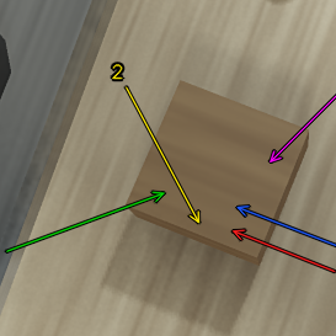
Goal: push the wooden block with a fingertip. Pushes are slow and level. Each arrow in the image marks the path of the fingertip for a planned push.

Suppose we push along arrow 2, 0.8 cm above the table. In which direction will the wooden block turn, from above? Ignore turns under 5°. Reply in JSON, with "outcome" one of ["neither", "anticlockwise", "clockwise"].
{"outcome": "anticlockwise"}
